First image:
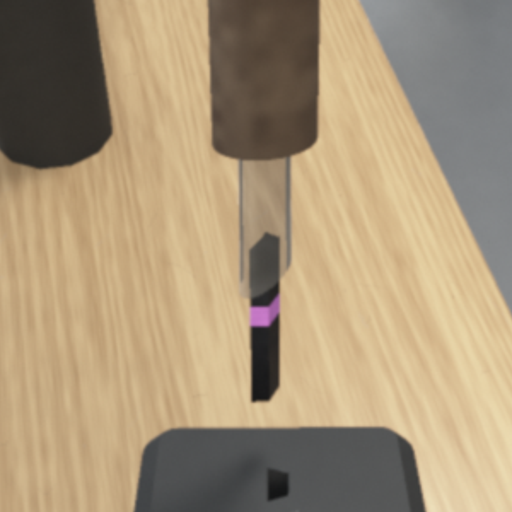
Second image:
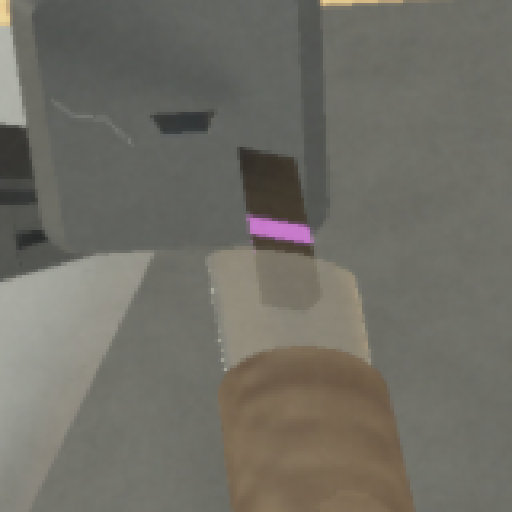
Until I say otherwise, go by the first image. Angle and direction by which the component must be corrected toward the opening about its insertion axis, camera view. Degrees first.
19.9° counterclockwise

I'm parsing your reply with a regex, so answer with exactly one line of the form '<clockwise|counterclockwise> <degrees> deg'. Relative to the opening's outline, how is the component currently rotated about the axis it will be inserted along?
clockwise 19.9 deg

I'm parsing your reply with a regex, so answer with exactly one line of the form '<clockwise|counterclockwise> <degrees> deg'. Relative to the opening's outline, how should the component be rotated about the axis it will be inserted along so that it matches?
counterclockwise 19.9 deg

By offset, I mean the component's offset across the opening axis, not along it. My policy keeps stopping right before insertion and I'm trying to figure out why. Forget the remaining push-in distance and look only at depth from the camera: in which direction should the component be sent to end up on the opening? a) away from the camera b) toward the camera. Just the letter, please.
b

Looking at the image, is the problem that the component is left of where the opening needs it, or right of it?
It's left of it.

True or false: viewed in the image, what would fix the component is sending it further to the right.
True

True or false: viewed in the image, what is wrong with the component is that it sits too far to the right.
False

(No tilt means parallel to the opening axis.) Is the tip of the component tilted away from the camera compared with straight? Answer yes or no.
no
